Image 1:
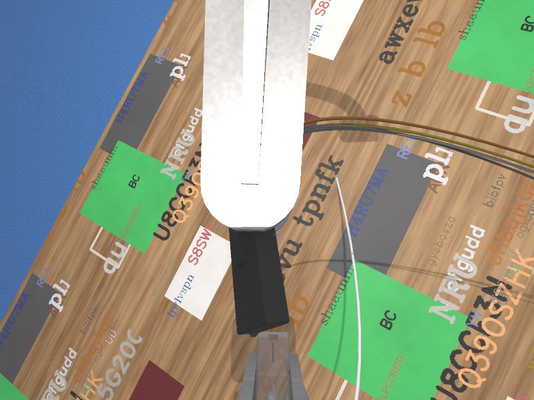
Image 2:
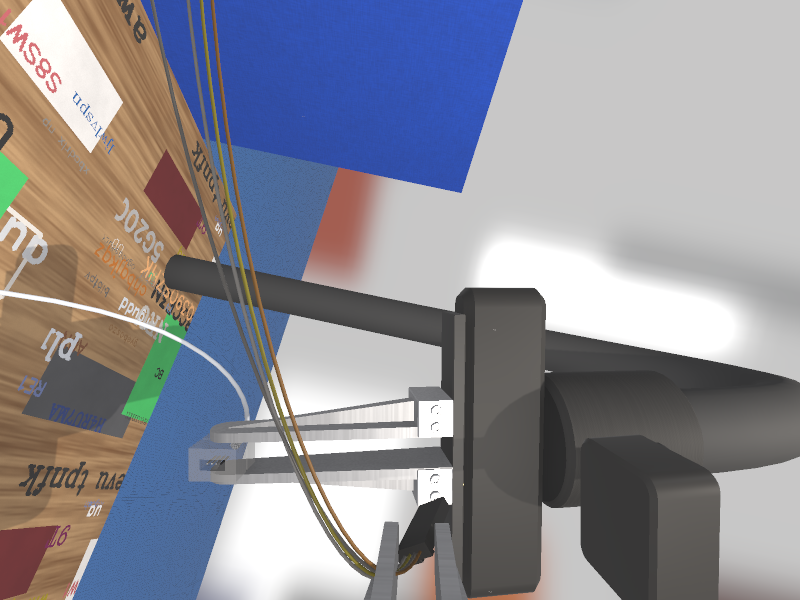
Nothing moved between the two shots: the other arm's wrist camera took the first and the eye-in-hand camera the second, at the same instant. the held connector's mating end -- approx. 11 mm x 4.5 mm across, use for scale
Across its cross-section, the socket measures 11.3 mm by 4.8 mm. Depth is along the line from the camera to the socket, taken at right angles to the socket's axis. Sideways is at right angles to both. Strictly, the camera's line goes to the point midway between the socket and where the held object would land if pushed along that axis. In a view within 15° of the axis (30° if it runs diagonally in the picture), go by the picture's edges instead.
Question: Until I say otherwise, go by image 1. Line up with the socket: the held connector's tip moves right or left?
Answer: Right
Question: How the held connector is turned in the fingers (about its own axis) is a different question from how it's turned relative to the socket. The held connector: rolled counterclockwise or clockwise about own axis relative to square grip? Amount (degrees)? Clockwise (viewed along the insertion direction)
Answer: 33 degrees counterclockwise
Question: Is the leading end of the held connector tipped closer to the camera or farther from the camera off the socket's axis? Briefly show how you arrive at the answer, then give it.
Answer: If it were straight, the held connector would be seen about 77° from end-on
It's seen about 95° from end-on
Its rear end leans 95 - 77 = 18° farther from the camera, so its leading end points closer to the camera
So: Closer
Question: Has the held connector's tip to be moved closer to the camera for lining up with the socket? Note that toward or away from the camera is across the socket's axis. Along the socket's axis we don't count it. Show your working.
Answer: Image 1: leading end at (262, 329), socket at (273, 337)
Image 2: leading end at (434, 505), socket at (212, 465)
Let g be the gap along the axis, d the offset away from image 1's camera, and s the offset to the right in image 1
s ≈ -2.9 mm
In image 1 it looks 1.2 mm out along the axis: 0.97 g + 0.25 d = 1.2
In image 2 it looks 65.0 mm across the axis (down is positive): -0.66 d - 0.75 s = 65.0
Solving: g = 25.8 mm, d = -95.2 mm
So: No
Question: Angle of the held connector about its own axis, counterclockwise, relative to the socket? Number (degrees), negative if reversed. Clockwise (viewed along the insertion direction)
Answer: 32
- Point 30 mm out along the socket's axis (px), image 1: (273, 272)
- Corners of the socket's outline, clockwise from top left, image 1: (268, 334), (278, 334), (278, 341), (267, 340)
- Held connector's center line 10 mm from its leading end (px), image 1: (255, 272)
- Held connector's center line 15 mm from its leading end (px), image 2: (422, 533)
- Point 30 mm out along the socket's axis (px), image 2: (174, 499)
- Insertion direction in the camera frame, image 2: [0.04, -0.04, 1.00]
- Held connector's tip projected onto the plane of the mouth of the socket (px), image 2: (432, 475)
